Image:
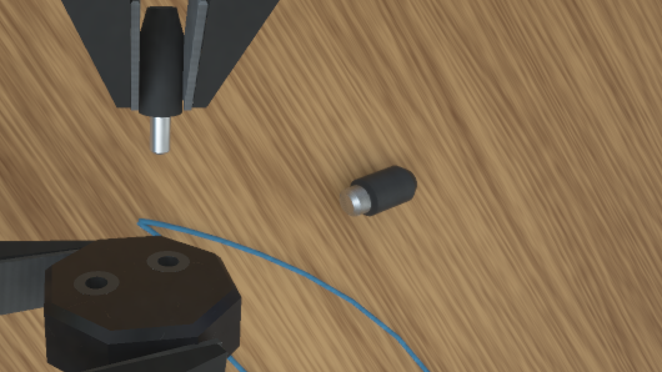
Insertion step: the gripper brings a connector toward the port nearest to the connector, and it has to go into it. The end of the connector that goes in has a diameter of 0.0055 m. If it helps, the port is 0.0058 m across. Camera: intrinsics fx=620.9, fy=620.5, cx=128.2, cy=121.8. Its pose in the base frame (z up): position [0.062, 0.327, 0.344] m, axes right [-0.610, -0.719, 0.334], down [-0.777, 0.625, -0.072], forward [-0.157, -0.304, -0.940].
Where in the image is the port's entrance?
[168, 261]
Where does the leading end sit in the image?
[159, 152]
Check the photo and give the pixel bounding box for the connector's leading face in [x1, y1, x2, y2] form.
[152, 150, 167, 154]
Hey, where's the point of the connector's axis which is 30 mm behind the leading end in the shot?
[161, 38]
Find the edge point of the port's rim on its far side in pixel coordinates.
[168, 256]
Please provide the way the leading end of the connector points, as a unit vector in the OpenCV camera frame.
[0.00, 0.97, 0.26]
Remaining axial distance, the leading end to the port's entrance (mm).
29.7 mm
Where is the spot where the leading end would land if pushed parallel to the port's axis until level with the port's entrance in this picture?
[160, 254]
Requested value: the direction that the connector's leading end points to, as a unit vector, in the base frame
[-0.79, 0.52, -0.32]
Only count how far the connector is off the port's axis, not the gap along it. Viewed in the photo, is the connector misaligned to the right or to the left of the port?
Left
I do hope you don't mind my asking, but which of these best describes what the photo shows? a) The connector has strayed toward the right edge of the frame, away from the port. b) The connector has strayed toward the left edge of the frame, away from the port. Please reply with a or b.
b
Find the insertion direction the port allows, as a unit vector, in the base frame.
[-0.80, 0.50, -0.33]
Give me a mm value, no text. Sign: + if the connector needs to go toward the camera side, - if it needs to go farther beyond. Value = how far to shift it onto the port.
3.8
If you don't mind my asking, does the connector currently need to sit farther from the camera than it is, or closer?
closer
